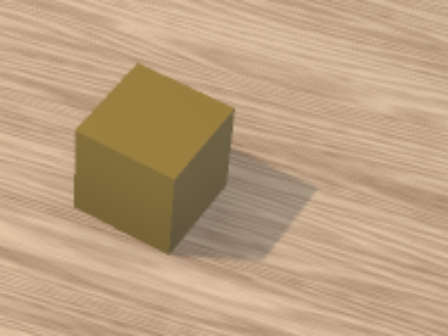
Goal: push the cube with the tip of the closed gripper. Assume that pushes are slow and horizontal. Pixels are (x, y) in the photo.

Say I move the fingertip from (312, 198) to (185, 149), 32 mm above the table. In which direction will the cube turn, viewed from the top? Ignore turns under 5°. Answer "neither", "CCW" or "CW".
neither
